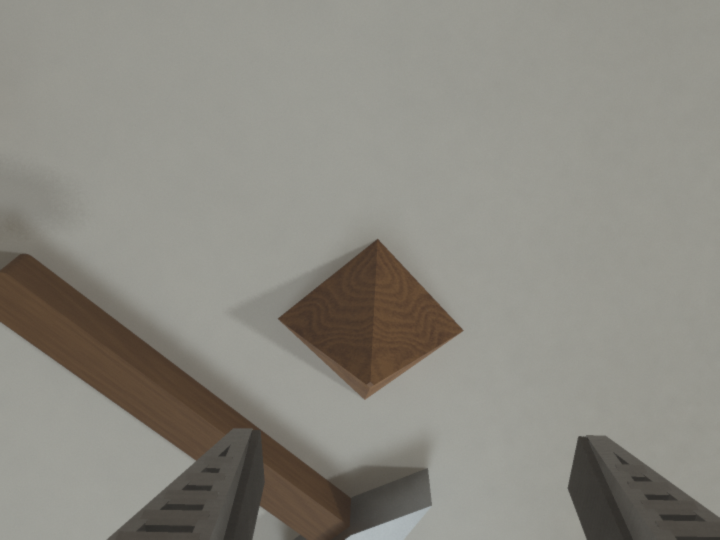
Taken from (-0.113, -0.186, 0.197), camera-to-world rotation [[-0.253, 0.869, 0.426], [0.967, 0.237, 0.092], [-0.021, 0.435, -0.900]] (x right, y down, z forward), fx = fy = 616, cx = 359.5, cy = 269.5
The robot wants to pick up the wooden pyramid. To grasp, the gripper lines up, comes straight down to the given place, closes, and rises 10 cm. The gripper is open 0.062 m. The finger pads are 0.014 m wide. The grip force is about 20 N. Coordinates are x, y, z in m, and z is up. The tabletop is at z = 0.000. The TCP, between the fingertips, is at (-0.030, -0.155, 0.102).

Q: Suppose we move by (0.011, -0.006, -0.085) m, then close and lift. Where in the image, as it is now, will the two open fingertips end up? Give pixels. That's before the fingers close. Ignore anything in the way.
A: (279, 295) and (466, 298)

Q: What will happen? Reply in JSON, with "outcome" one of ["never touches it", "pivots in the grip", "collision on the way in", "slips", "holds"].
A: {"outcome": "slips"}
